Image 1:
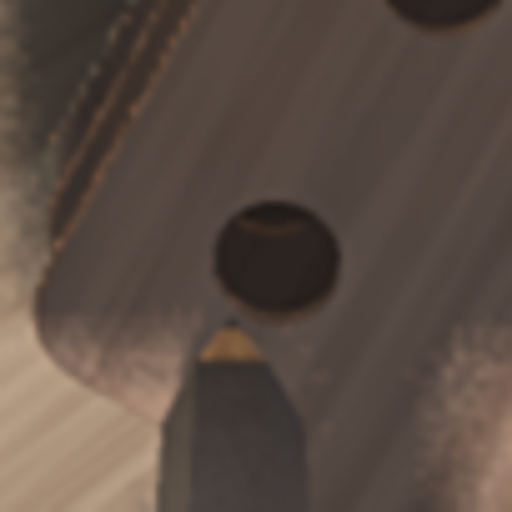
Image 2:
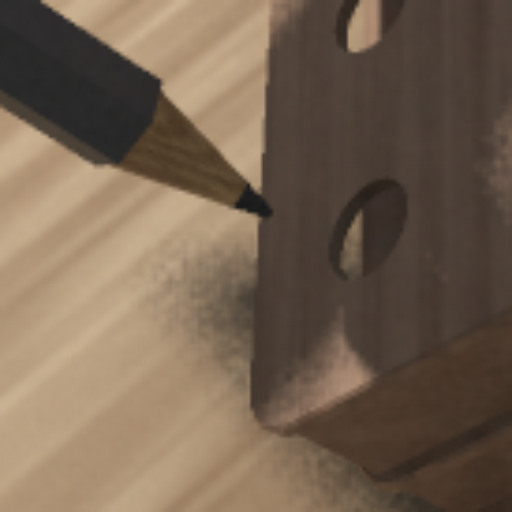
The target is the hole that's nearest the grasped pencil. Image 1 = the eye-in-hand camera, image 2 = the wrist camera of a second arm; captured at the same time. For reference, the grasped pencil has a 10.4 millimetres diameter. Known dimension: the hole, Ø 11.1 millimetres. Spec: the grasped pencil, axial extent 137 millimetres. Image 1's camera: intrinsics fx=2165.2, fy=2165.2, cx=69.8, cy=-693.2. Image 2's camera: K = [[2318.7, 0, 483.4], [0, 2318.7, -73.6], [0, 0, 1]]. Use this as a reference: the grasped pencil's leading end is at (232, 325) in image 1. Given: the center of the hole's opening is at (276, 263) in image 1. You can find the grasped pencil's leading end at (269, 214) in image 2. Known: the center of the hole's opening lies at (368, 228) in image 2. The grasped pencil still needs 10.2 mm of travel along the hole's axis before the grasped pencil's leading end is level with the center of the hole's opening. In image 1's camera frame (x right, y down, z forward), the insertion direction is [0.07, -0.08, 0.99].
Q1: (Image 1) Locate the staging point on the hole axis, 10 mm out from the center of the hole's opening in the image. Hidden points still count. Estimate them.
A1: (279, 326)

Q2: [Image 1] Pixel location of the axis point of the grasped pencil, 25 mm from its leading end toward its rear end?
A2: (232, 470)

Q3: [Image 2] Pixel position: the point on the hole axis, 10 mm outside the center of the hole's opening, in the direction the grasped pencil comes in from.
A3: (296, 185)

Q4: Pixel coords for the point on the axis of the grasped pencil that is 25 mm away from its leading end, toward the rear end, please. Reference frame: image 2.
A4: (65, 83)

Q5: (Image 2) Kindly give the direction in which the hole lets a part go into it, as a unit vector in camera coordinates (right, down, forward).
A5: [0.68, 0.49, 0.55]

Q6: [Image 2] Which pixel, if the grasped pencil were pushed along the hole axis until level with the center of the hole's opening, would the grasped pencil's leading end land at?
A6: (343, 257)

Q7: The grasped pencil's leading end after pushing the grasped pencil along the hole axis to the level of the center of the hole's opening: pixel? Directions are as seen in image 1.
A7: (231, 261)

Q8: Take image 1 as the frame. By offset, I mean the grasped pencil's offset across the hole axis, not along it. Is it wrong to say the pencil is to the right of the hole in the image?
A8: Yes

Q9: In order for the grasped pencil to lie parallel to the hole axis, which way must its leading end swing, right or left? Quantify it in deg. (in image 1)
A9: 0°

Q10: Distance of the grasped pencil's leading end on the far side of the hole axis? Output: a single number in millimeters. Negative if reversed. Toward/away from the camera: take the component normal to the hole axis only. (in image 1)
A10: 0

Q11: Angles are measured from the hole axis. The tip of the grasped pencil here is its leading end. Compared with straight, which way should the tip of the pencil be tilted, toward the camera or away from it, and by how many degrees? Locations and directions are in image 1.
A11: Toward the camera, 8°

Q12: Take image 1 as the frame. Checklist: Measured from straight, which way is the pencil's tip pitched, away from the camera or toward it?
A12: The tip is pitched 8° away from the camera.

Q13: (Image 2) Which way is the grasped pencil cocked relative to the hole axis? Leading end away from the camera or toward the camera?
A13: toward

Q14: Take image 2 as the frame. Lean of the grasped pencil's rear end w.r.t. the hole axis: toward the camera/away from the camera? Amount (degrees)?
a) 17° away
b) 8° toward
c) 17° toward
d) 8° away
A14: d
